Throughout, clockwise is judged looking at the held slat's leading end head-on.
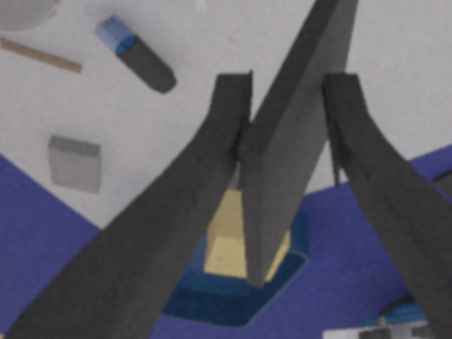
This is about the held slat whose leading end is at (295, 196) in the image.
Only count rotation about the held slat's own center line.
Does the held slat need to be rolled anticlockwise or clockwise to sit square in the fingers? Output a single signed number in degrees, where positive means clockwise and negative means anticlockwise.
22
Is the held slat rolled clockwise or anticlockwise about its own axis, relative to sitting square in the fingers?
Anticlockwise
